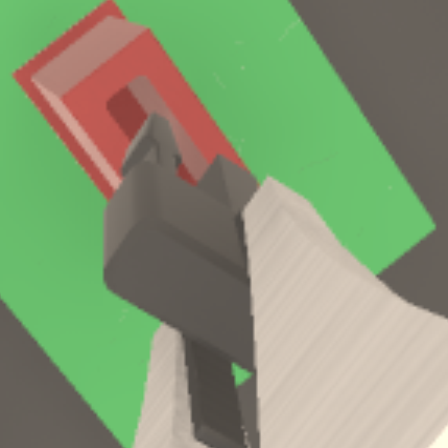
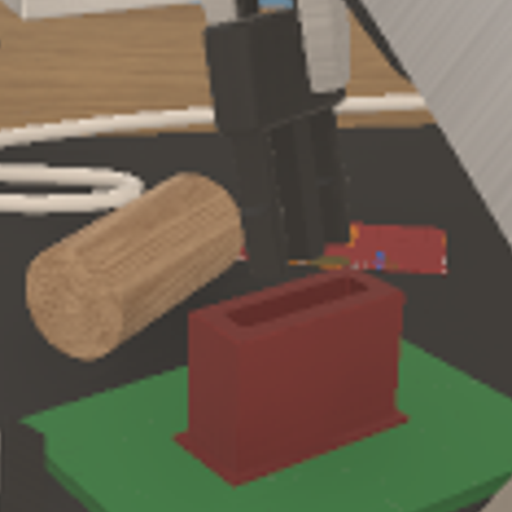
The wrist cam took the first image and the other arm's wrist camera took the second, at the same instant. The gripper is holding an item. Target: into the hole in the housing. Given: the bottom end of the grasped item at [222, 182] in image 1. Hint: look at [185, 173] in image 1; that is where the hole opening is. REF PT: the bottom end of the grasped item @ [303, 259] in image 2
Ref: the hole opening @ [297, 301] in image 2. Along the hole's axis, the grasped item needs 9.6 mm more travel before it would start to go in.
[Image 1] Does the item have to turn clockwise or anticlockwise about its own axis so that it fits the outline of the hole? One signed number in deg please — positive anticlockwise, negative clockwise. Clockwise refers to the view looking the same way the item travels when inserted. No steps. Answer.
-22
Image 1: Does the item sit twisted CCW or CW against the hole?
It sits twisted 22° CCW.
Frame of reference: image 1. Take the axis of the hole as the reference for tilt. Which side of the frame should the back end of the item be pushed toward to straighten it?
Right
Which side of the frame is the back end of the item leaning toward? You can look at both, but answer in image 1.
Left
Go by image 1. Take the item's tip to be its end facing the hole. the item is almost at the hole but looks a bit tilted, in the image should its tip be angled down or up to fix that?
its tip should be angled down.
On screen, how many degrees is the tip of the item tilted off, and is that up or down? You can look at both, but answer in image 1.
9°, up
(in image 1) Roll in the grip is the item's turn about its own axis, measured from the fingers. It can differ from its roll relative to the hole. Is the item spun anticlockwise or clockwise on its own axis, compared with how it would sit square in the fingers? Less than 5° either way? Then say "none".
none
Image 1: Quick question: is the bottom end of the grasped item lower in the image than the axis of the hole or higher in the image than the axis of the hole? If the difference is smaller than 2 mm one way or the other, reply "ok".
ok
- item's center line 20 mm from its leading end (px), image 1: [236, 239]
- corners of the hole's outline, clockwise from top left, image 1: [102, 103], [143, 71], [263, 240], [225, 270]
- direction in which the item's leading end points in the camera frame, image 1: [-0.02, -0.41, 0.91]
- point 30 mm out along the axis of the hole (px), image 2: [304, 148]
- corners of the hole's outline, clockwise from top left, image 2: [220, 313], [347, 275], [372, 288], [244, 328]
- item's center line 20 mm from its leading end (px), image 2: [288, 151]
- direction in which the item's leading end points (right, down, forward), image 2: [0.16, 0.97, 0.18]
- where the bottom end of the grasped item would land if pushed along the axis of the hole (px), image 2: [301, 307]
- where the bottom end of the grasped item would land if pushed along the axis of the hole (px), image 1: [203, 170]
